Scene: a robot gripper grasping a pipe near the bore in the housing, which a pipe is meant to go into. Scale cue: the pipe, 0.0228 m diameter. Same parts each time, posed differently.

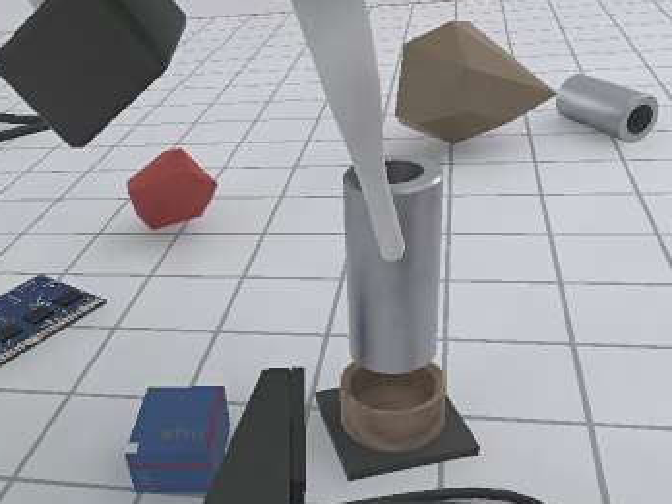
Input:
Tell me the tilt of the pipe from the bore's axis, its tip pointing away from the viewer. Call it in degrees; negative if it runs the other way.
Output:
0
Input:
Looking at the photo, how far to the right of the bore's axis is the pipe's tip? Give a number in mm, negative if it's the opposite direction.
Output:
0
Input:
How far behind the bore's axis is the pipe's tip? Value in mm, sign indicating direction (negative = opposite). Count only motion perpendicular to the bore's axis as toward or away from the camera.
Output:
0
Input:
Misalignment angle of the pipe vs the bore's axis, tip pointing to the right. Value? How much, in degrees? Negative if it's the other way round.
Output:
0
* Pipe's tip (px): (392, 348)

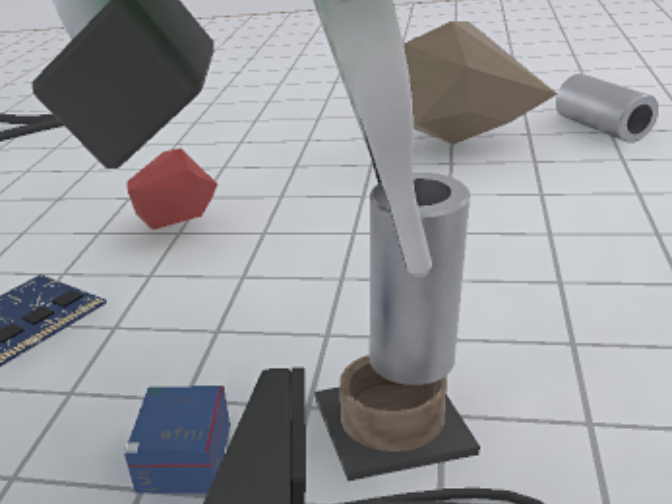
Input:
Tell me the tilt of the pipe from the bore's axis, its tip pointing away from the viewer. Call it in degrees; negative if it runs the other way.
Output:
+3
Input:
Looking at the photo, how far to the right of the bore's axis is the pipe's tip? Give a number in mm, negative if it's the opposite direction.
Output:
+5
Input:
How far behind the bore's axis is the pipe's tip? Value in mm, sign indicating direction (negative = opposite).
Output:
+3
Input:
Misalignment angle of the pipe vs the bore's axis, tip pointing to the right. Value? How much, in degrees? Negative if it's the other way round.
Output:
-1
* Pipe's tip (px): (411, 357)

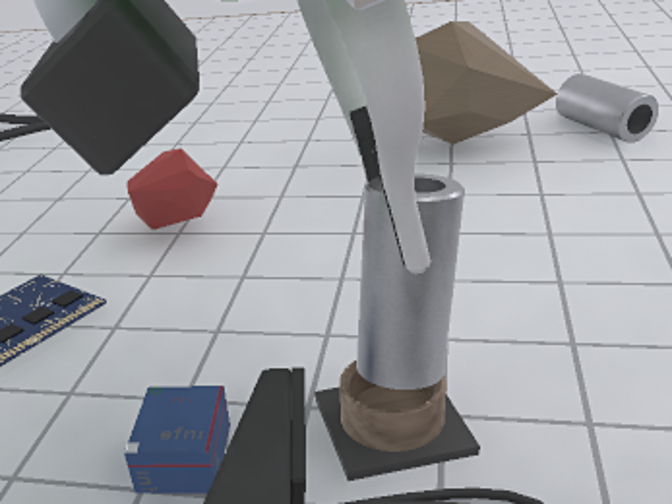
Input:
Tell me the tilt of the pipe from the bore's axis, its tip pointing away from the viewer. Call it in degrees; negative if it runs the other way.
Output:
-8
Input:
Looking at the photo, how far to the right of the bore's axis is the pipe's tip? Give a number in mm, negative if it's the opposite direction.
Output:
+2
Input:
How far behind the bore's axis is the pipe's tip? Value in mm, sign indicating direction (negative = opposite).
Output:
-3
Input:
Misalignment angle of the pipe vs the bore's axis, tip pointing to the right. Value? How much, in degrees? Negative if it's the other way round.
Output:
-4
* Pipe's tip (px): (399, 367)

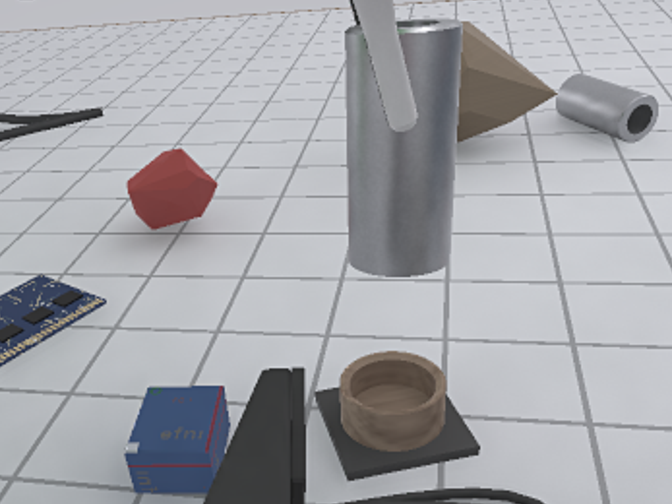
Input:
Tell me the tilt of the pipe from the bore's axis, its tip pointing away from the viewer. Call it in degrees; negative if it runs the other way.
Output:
-7
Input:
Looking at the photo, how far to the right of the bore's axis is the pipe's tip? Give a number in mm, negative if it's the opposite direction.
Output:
+2
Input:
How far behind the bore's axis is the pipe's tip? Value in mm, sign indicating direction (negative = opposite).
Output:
-11
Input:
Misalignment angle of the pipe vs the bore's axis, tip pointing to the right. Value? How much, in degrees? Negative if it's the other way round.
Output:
-1
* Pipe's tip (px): (398, 258)

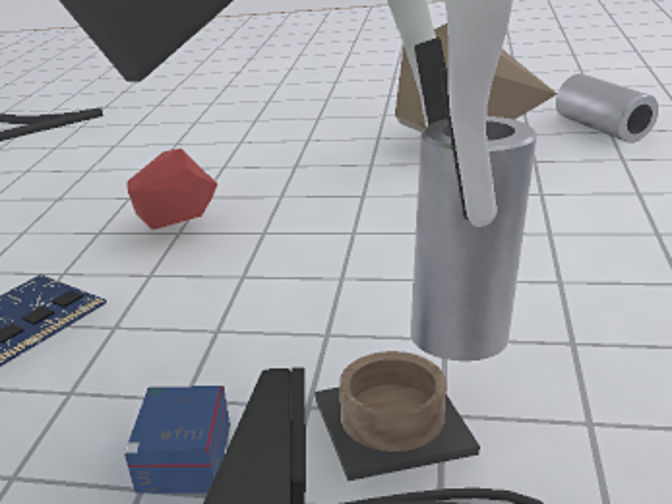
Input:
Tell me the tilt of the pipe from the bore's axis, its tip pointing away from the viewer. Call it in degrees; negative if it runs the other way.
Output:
-2
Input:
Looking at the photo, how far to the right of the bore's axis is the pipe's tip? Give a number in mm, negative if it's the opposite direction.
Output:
+16
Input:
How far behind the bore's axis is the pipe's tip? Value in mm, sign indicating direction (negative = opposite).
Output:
-11
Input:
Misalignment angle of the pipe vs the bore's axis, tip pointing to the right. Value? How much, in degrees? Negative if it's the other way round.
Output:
-2
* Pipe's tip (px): (458, 335)
